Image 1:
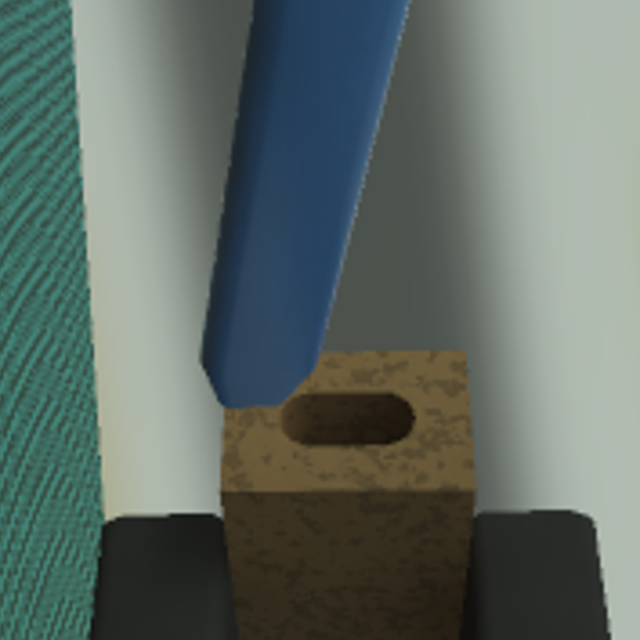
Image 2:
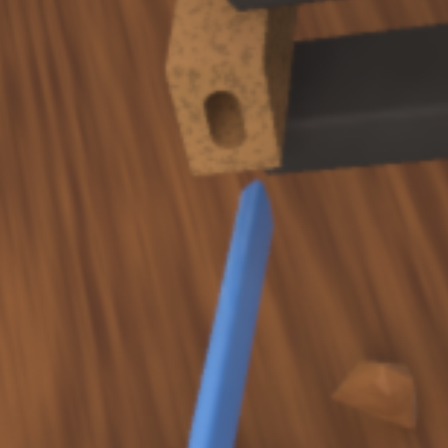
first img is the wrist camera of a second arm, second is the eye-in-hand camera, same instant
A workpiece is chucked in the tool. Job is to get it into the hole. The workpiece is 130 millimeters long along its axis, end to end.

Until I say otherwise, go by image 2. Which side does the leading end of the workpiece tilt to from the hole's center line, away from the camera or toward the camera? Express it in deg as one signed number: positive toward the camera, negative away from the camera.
-11
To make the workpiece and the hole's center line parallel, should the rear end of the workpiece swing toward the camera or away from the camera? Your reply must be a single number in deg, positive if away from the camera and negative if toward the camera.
11
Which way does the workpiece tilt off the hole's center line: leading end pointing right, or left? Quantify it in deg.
3° right
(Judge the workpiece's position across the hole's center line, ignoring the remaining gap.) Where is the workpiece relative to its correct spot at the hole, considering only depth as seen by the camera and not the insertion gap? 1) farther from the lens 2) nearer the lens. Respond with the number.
1
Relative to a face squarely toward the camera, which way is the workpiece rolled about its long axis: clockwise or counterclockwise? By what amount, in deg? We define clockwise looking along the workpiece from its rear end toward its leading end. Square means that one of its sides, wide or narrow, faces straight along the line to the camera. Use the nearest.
29° counterclockwise
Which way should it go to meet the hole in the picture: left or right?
Left
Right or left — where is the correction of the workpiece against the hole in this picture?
Left
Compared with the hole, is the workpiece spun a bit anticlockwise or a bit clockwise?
anticlockwise
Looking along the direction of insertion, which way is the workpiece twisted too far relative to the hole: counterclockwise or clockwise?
counterclockwise
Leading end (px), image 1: [251, 397]
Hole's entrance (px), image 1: [347, 418]
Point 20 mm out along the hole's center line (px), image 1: [345, 217]
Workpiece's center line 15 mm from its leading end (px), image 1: [284, 235]
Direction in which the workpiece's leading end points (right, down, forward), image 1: [-0.19, 0.56, 0.81]
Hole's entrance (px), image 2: [225, 120]
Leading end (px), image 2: [260, 195]
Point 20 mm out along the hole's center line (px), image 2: [210, 225]
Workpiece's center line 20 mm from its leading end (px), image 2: [243, 280]
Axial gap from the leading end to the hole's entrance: 8 mm
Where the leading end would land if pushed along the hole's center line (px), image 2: [265, 153]
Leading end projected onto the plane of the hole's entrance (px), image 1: [258, 470]
